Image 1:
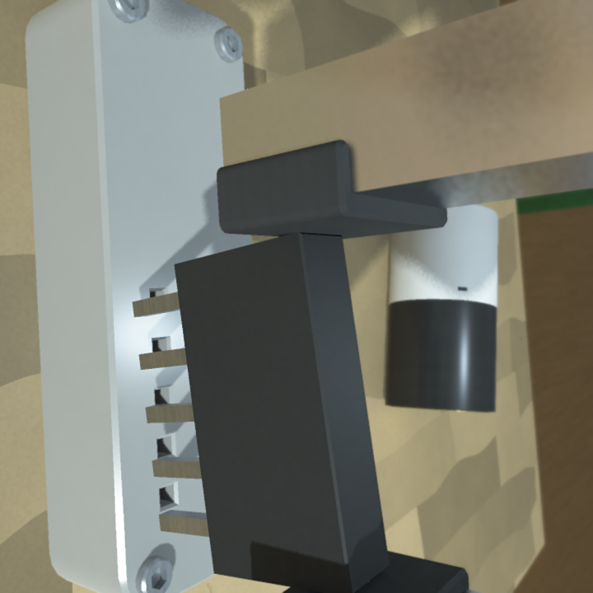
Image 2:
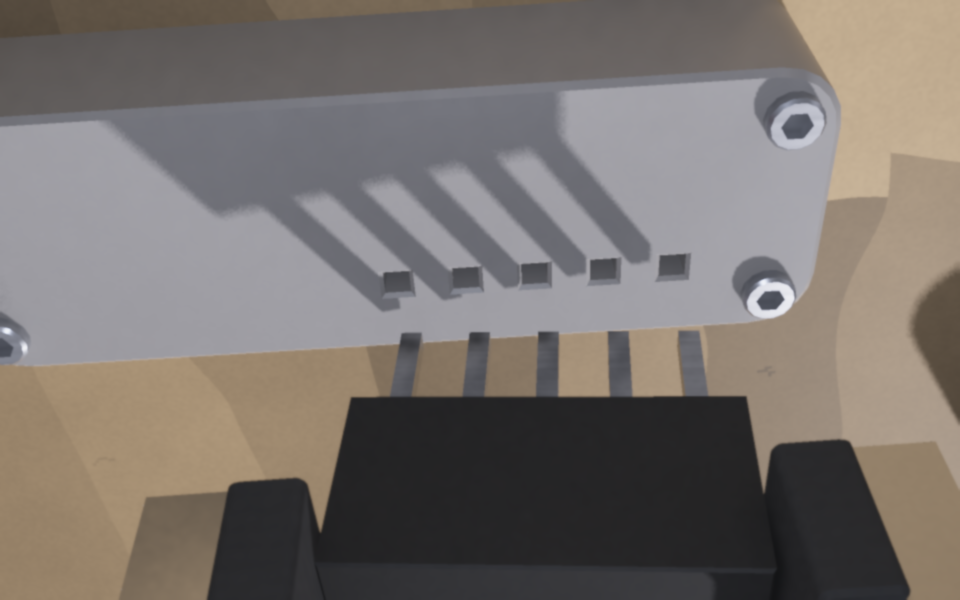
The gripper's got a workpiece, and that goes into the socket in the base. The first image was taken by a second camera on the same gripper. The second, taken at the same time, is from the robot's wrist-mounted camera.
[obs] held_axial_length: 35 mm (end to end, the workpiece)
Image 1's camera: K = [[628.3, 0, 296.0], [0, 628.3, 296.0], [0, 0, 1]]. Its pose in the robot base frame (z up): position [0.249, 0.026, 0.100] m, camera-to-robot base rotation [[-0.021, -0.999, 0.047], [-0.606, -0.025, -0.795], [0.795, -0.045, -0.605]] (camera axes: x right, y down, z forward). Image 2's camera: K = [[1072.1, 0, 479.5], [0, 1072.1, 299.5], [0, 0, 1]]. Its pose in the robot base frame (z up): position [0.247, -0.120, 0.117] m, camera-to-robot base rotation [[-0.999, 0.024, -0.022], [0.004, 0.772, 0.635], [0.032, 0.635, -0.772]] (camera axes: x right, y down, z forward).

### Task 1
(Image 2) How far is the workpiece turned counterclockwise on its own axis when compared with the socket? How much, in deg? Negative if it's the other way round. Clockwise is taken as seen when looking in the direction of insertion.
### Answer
0.9
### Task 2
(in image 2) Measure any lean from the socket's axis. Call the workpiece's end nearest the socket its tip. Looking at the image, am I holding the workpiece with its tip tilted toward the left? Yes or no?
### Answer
No
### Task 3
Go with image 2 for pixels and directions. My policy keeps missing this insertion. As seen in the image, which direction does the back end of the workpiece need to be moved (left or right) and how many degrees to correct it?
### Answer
Right, 5.7 degrees
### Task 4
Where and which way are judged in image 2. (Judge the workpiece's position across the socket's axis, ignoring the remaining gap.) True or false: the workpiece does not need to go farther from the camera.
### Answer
True
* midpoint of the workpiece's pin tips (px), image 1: (152, 413)
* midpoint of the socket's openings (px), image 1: (164, 398)
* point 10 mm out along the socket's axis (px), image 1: (207, 401)
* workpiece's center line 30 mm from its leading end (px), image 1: (310, 406)
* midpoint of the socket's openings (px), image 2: (534, 275)
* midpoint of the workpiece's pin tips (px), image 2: (548, 339)
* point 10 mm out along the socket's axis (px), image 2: (541, 332)
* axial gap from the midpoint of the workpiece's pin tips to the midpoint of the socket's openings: 4.3 mm
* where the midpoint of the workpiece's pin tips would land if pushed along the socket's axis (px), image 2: (545, 315)
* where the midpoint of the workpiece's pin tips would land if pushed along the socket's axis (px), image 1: (134, 411)
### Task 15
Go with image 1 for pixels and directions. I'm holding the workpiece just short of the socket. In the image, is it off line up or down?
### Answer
down
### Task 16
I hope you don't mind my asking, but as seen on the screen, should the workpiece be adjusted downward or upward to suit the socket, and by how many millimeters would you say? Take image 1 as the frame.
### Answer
Upward, 2.6 mm
